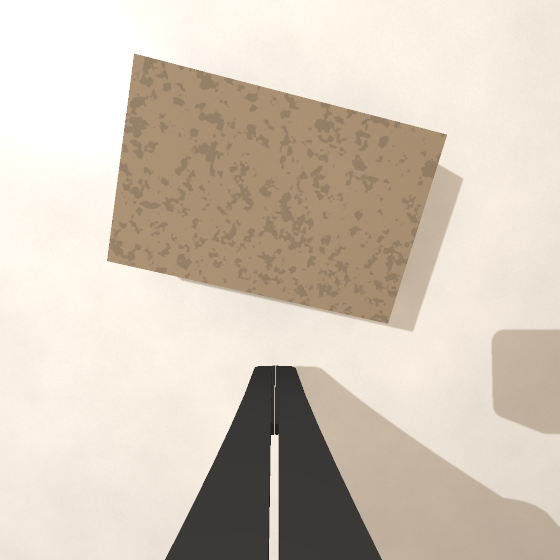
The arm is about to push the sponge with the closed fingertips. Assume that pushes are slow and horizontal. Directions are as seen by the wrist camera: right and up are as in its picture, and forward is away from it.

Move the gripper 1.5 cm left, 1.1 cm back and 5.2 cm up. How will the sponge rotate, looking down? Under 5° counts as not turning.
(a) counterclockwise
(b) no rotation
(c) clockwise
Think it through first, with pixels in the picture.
The push goes from (275, 370) to (233, 237).
In the picture, it goes mostly up.
The center of mass is at (272, 200).
The push's line passes left of the center of mass.
Pushing up, left of the center of mass, turns it clockwise.
Answer: c
